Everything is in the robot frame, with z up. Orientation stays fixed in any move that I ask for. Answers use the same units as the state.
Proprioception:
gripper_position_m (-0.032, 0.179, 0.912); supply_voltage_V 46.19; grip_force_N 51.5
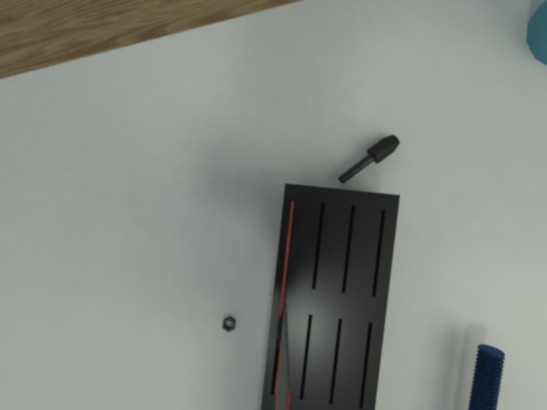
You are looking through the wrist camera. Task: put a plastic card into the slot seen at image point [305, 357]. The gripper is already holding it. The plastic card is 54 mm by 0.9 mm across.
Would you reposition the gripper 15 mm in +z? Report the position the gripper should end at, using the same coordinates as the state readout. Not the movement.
(-0.032, 0.179, 0.927)

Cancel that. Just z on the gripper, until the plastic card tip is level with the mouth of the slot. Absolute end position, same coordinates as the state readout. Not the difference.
(-0.032, 0.179, 0.907)
